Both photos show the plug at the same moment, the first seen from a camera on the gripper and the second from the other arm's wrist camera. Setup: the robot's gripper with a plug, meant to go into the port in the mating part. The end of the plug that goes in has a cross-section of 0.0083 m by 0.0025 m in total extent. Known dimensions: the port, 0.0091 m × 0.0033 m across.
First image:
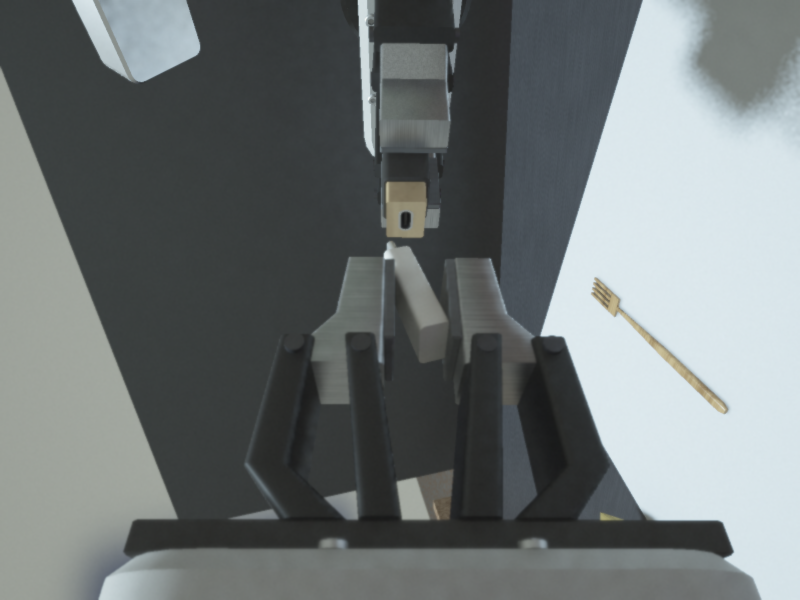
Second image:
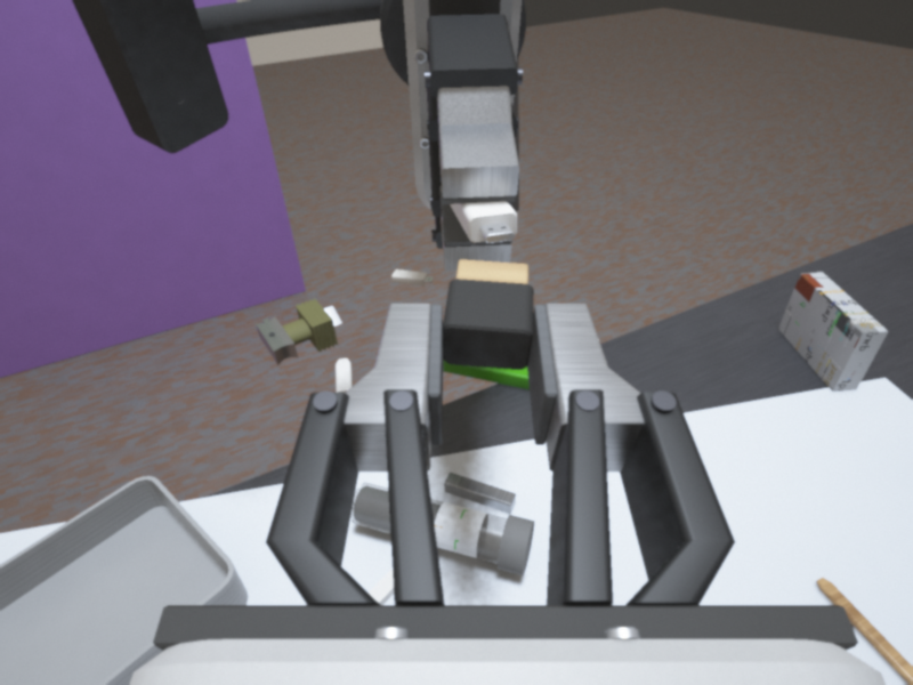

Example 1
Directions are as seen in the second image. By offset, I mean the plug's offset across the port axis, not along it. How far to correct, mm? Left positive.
1.2 mm

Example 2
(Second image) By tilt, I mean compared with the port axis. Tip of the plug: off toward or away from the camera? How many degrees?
Toward, 17°

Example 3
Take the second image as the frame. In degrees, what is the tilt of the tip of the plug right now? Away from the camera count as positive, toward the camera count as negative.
-17°

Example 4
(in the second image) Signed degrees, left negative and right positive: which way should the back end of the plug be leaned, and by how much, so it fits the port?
+17°

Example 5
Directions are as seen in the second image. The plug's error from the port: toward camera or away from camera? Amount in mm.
Toward camera, 4.8 mm.

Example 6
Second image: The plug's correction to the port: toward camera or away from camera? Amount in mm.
Away from camera, 4.8 mm.
